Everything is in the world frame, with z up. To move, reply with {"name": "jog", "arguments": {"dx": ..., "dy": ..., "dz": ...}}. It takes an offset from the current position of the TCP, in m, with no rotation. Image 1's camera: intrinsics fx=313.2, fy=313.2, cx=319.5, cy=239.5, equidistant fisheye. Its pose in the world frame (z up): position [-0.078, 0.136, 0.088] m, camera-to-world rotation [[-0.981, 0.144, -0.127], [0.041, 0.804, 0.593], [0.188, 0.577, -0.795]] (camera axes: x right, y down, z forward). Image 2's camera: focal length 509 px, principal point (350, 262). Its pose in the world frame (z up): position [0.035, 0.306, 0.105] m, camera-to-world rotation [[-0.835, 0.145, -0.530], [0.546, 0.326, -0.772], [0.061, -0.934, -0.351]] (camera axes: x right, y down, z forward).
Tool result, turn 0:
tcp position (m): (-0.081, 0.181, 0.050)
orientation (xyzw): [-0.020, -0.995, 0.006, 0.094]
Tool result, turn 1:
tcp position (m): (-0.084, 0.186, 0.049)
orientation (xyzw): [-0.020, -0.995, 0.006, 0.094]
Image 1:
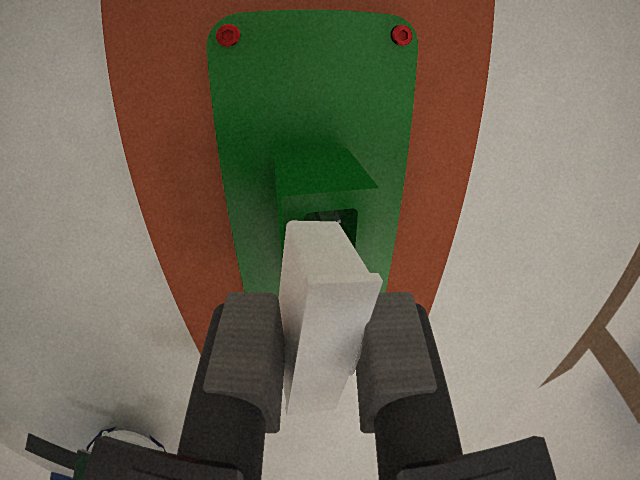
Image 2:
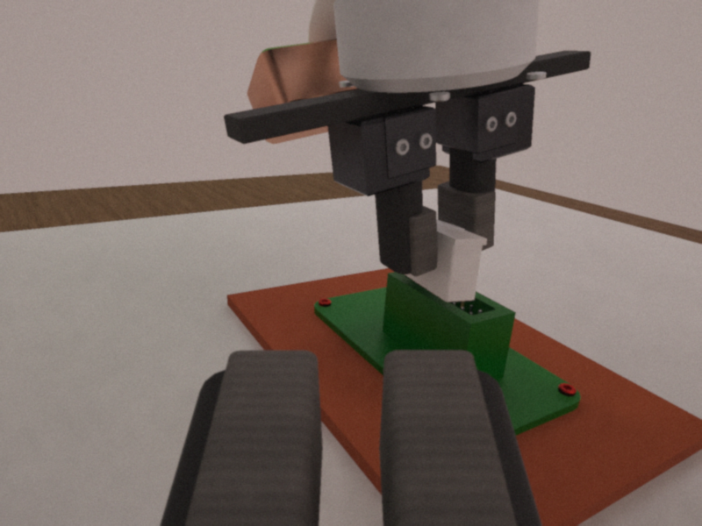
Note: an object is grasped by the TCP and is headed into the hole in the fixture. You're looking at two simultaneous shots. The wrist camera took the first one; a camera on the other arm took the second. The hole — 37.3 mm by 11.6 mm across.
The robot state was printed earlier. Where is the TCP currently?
(-0.084, 0.186, 0.049)
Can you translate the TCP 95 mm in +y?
{"name": "jog", "arguments": {"dx": 0.000, "dy": 0.095, "dz": 0.000}}
